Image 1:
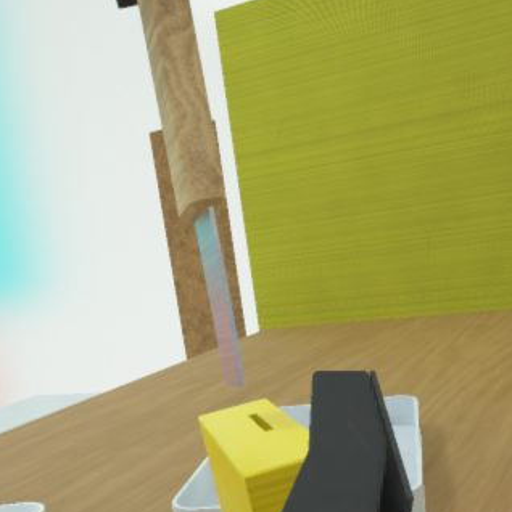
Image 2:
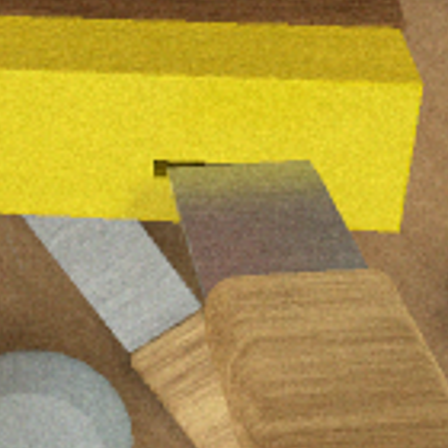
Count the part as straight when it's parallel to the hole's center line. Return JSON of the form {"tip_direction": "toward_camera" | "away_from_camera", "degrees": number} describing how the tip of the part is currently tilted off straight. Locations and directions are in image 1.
{"tip_direction": "toward_camera", "degrees": 8.9}
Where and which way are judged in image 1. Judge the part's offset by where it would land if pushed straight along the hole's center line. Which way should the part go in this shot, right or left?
It should go right.
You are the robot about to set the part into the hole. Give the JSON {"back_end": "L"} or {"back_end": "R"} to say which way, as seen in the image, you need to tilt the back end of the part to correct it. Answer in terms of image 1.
{"back_end": "L"}
